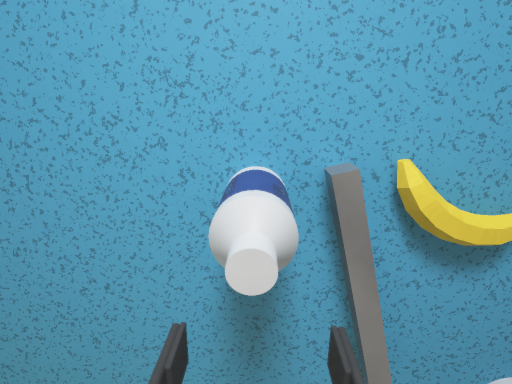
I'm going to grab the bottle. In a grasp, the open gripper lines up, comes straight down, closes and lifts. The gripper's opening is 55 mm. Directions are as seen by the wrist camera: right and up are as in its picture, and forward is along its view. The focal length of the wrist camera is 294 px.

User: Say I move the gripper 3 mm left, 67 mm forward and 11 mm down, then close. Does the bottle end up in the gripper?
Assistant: No

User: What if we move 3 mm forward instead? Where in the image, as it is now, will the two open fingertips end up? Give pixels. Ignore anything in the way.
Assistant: (189, 337) and (326, 340)
